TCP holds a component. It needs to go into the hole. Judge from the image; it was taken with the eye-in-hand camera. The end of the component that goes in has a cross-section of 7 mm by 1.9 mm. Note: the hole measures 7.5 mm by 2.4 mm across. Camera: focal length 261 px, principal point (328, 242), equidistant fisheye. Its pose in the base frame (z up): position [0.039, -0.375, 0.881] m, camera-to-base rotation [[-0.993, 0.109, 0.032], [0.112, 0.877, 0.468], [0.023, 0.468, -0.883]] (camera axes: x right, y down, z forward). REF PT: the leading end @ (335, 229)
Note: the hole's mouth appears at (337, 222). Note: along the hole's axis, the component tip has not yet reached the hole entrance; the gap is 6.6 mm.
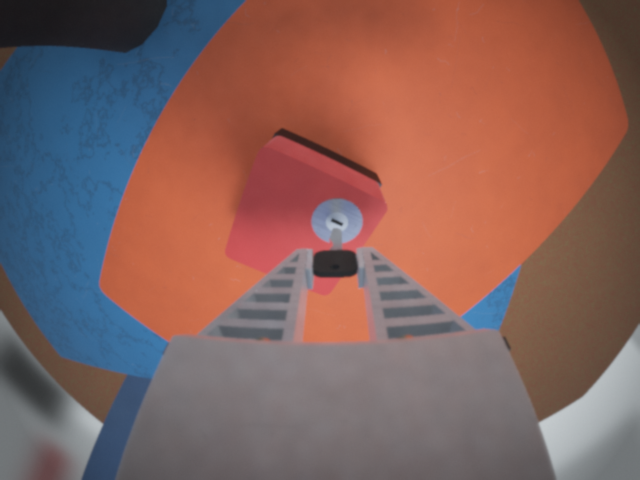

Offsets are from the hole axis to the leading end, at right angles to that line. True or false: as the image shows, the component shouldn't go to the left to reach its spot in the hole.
True
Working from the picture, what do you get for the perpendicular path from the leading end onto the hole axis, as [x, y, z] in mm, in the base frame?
[-1.1, -0.8, 0.1]
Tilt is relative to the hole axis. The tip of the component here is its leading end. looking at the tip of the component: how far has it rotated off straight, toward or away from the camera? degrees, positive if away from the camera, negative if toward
+7.3°
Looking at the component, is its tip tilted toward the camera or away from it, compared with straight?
away
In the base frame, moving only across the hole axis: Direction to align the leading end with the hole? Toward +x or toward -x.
-x
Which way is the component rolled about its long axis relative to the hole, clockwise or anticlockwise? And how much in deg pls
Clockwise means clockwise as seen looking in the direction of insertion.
anticlockwise, 28.8°
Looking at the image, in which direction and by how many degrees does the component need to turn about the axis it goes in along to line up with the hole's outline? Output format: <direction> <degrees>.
clockwise 28.8
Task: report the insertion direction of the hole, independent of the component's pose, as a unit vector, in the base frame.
[-0.06, -0.09, -0.99]
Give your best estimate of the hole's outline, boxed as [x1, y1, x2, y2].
[330, 218, 343, 226]
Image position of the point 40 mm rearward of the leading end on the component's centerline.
(335, 266)
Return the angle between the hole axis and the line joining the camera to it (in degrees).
28.8°
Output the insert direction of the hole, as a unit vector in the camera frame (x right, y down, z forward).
[0.02, -0.55, 0.84]
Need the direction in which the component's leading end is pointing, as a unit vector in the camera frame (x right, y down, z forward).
[0.03, -0.44, 0.90]
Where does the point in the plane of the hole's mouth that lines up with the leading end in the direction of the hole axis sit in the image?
(335, 223)
